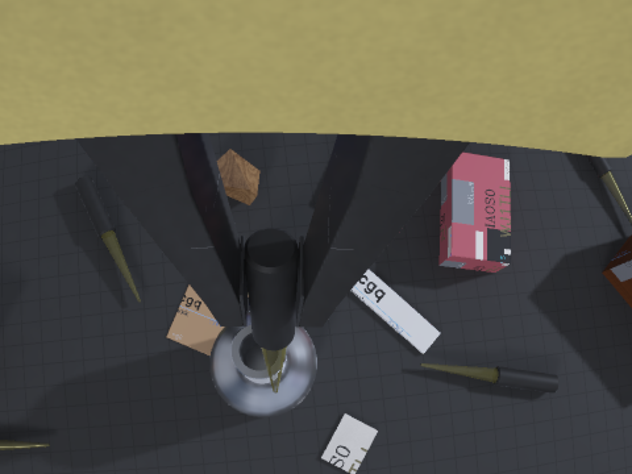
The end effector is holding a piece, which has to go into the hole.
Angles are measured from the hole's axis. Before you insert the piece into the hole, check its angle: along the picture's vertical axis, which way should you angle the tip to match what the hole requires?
Up
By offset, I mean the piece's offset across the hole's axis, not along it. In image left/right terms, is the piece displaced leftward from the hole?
No
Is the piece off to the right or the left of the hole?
It's off to the right.
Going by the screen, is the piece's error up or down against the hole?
The error is down on the screen.
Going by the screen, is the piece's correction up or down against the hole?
The correction is up on the screen.
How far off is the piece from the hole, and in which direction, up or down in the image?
15.8 mm down
